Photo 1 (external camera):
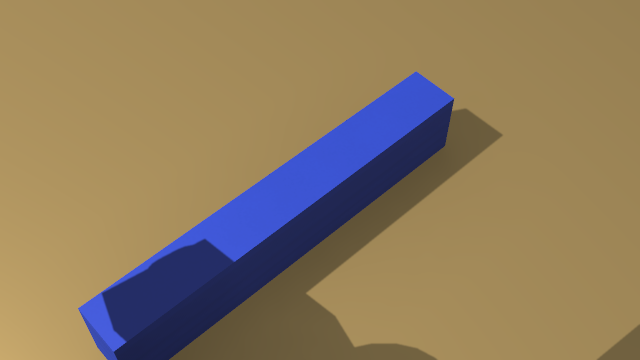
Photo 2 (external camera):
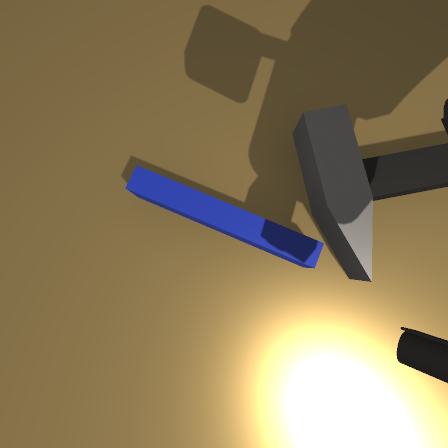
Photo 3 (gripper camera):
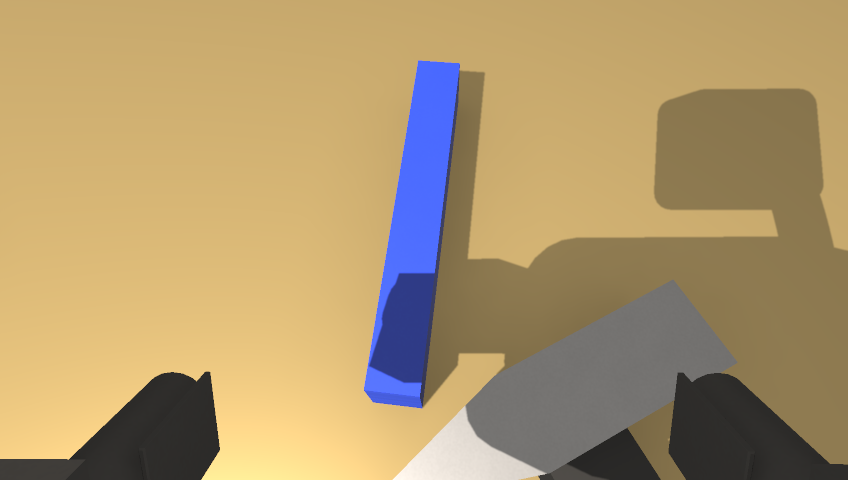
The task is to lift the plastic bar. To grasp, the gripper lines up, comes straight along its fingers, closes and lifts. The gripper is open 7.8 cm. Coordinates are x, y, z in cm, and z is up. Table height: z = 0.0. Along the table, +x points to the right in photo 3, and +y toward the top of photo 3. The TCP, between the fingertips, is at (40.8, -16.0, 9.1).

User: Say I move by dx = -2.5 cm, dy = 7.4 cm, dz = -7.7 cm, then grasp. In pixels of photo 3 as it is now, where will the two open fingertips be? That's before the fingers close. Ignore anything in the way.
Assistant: (263, 231) and (477, 229)

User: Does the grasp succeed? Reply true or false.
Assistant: true
